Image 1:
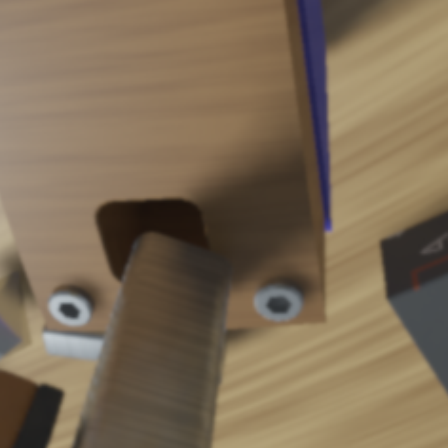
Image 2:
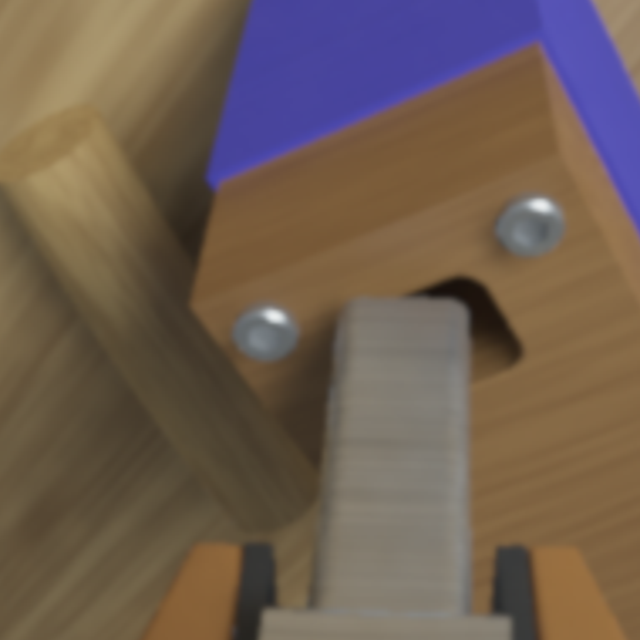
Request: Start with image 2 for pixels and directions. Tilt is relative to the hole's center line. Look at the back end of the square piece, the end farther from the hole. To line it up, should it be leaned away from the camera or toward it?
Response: Toward it
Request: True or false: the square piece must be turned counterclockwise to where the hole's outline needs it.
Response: True
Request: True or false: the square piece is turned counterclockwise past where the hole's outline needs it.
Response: False
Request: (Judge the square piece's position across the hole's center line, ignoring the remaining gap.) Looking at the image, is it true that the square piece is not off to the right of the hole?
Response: Yes
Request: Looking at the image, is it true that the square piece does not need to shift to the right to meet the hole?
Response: No
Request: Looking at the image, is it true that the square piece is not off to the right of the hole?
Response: Yes
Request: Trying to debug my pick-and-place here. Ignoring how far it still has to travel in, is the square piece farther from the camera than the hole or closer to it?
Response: Closer
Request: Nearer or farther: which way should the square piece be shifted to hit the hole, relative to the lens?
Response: Farther
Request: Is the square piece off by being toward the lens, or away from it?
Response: Toward the lens, 2.1 mm.
